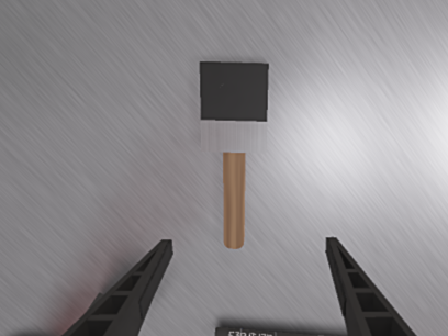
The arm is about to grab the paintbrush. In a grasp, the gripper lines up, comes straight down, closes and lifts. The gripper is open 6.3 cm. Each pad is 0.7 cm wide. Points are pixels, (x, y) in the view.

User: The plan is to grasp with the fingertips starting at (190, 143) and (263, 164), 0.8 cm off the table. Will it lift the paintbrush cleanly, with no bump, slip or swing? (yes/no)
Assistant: yes
